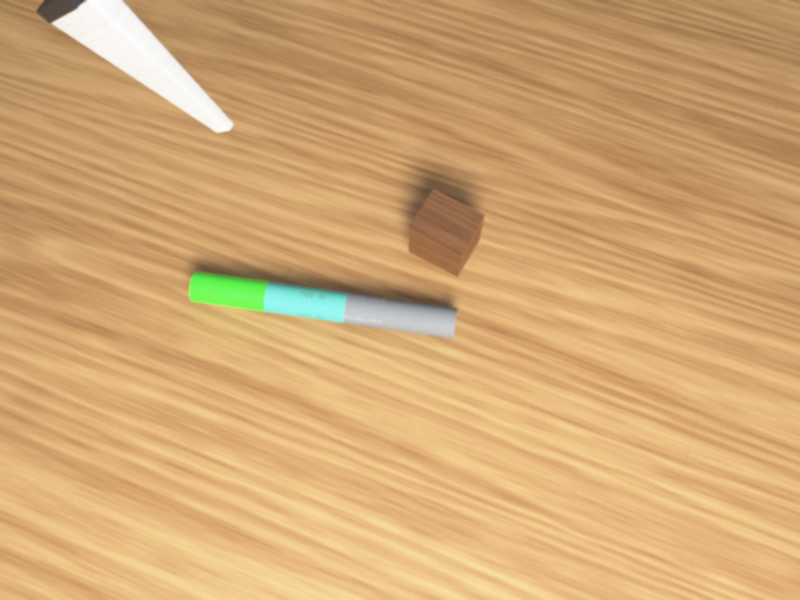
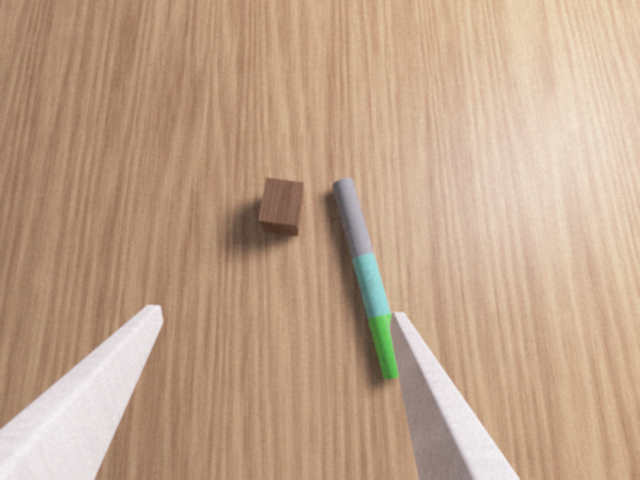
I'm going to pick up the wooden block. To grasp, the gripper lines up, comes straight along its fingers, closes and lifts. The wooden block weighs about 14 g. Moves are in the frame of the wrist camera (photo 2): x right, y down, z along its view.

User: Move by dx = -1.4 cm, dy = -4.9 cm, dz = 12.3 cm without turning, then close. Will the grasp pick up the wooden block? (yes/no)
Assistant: yes

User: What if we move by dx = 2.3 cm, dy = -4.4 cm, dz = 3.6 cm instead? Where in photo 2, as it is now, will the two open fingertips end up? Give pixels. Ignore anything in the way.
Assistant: (250, 197) and (426, 204)

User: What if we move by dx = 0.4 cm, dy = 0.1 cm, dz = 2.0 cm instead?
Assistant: (193, 305) and (390, 311)

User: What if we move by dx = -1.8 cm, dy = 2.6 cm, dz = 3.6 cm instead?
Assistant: (156, 357) and (334, 361)

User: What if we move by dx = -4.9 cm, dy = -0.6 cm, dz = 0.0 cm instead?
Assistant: (17, 295) and (248, 302)
